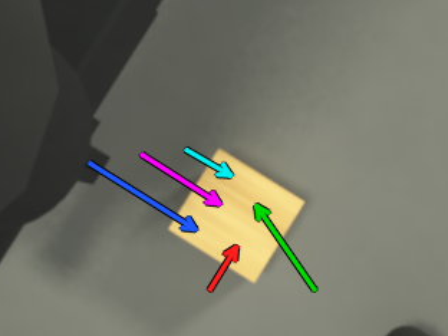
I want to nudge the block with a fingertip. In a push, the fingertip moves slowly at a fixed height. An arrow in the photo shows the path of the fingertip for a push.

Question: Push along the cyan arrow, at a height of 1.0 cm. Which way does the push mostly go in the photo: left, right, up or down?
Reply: right

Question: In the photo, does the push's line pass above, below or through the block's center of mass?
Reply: Above it

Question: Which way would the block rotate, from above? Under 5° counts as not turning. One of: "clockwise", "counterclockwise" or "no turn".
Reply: clockwise
